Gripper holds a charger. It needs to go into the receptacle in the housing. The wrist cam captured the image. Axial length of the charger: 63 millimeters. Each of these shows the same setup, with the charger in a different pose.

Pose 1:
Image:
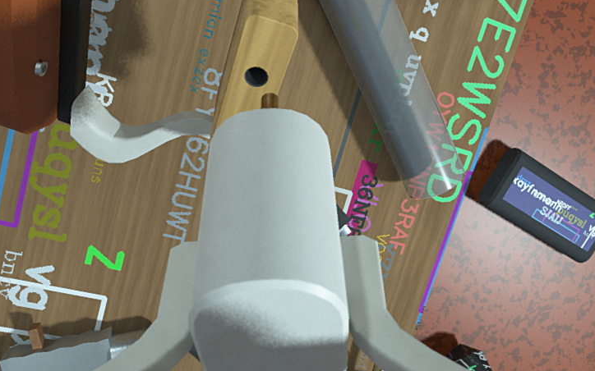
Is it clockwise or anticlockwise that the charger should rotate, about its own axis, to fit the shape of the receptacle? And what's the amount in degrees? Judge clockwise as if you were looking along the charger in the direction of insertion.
21° clockwise
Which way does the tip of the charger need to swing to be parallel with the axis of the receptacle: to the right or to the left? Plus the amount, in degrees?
1° right
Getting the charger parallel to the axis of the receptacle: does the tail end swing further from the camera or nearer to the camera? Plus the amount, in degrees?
1° further
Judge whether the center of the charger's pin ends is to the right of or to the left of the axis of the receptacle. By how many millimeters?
7.3 mm right
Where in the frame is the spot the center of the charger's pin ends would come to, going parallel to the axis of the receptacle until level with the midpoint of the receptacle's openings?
(275, 82)
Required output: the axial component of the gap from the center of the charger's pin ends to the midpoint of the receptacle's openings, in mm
21.4

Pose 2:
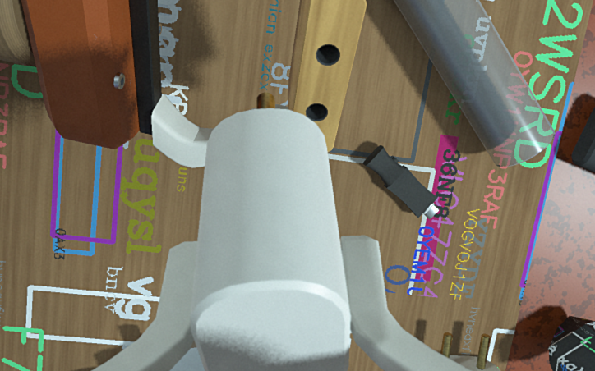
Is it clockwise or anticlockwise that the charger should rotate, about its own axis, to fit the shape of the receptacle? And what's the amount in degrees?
11° clockwise
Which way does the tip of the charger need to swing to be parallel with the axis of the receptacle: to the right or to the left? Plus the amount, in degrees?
3° right
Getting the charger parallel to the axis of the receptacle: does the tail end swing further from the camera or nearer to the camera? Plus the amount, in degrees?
0°
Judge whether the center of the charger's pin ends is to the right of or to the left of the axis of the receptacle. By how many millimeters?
14.0 mm left
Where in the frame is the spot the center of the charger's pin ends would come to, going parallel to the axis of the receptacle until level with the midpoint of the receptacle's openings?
(271, 83)
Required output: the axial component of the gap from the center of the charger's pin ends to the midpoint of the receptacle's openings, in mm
21.0

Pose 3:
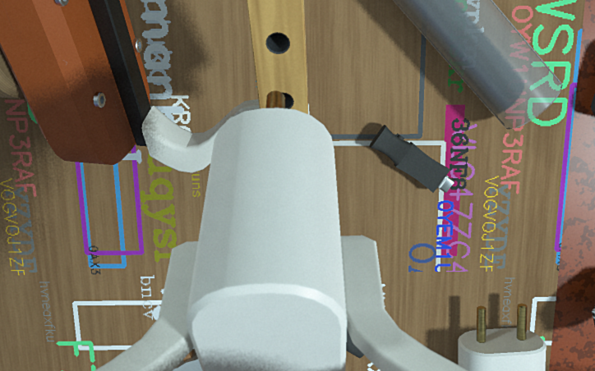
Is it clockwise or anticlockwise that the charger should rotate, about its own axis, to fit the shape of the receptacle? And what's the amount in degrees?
0°
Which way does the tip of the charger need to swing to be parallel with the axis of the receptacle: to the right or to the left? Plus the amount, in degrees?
0°
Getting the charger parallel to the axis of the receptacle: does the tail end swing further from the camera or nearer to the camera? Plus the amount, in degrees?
0°
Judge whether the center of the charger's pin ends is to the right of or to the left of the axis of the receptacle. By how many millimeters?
0.0 mm
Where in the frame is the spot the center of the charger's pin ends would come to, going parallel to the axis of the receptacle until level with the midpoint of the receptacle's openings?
(280, 73)
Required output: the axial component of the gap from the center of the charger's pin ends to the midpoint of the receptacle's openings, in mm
24.6

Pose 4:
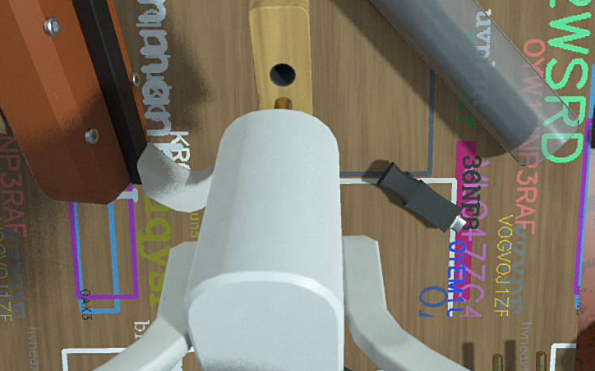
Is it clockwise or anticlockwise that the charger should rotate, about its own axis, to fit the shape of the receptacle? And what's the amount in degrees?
0°
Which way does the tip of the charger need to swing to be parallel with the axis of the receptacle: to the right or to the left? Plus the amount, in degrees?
2° left
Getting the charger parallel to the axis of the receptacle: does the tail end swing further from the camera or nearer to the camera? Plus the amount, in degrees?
1° nearer
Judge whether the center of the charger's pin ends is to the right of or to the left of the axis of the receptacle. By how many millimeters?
0.5 mm right
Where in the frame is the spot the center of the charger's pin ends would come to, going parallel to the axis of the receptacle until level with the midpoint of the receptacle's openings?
(286, 115)
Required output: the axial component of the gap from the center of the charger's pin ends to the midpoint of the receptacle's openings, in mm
9.0

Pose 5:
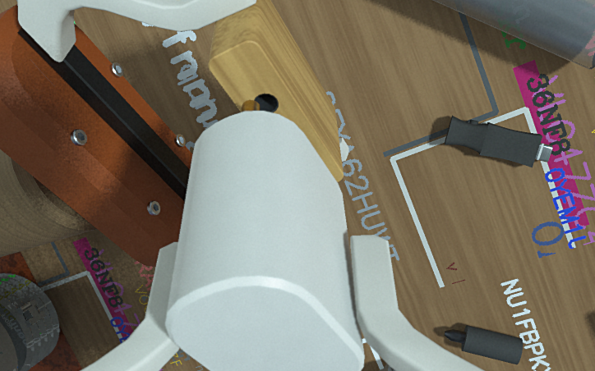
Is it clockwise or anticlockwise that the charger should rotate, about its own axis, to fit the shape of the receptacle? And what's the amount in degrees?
0°
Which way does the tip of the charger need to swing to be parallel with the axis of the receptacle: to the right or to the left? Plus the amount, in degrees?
0°
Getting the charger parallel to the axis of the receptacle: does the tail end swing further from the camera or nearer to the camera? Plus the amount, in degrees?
1° further
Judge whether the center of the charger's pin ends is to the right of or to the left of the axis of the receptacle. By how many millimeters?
3.4 mm left
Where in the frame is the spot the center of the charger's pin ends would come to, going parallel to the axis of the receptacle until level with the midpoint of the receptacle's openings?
(271, 115)
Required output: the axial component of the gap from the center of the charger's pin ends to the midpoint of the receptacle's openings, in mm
7.9

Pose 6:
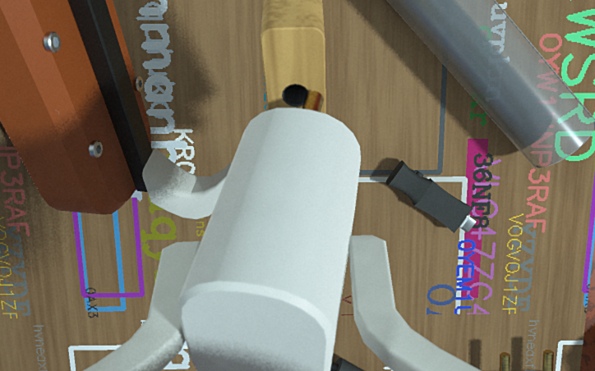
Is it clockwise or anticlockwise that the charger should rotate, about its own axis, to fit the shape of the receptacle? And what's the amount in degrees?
3° anticlockwise
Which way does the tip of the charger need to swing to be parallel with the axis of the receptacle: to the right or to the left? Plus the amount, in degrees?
11° left
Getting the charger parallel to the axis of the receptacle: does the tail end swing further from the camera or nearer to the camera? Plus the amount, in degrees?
0°
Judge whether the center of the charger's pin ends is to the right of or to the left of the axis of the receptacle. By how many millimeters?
4.0 mm right
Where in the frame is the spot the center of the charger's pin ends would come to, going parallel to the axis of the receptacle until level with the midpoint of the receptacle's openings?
(313, 125)
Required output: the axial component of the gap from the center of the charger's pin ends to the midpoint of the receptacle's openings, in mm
1.2

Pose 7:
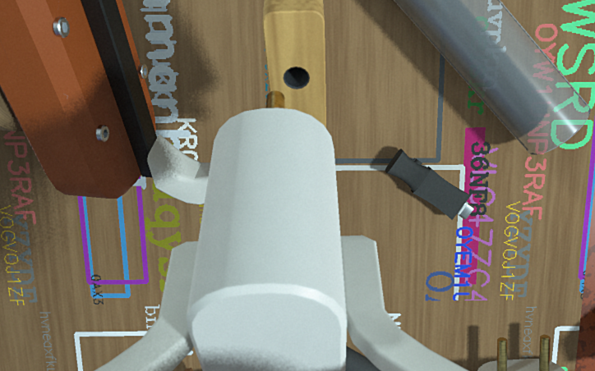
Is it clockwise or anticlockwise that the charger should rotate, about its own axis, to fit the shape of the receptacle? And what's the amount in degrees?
0°
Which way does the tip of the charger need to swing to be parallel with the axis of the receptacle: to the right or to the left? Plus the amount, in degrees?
0°
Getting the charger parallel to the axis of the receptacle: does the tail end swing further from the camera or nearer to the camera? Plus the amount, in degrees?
0°
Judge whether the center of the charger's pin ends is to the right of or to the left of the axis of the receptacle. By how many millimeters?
5.0 mm left
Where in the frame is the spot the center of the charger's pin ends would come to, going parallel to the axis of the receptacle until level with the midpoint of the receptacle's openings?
(279, 110)
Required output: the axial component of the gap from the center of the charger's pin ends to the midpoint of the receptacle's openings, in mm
7.6

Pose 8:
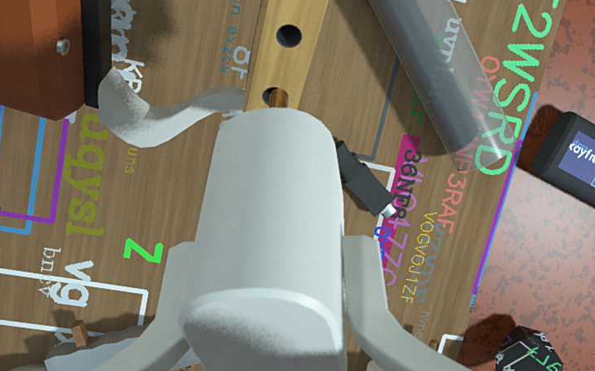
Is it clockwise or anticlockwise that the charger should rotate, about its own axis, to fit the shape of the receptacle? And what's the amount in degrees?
23° clockwise
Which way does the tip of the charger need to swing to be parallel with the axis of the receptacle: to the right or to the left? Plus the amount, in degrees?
2° left
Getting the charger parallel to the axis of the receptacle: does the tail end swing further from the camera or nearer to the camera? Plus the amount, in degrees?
1° nearer
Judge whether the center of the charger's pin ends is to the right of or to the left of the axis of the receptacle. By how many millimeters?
1.7 mm right
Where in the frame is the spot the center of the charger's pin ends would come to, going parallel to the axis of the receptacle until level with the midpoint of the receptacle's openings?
(287, 85)
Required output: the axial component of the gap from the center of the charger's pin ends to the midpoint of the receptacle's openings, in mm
17.6
